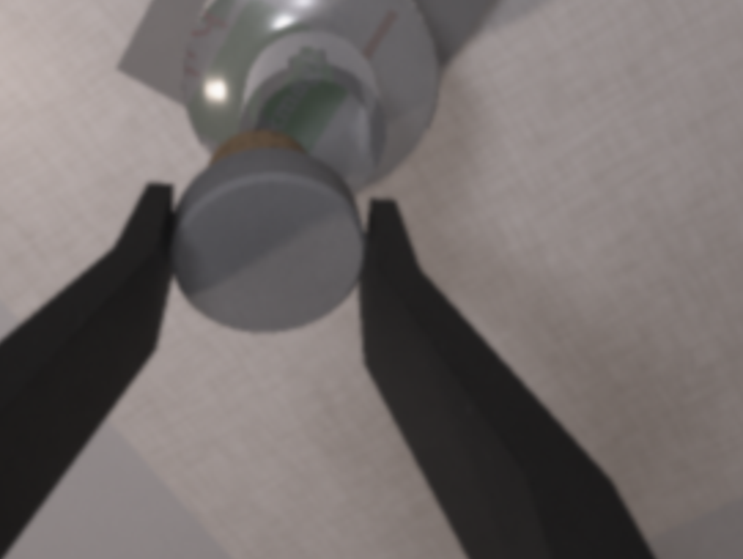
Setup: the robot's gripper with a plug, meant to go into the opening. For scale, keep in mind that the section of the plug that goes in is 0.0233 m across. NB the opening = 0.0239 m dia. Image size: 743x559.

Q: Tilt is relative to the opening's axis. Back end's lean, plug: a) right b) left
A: a

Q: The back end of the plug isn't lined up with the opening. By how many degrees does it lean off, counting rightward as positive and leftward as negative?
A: +6.2°

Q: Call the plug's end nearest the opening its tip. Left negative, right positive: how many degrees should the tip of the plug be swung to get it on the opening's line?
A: 6.2°

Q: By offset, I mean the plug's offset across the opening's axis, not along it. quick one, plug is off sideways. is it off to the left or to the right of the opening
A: to the left

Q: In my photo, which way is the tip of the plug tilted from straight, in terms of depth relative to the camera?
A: Toward the camera

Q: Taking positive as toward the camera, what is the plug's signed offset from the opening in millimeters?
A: -3.0 mm
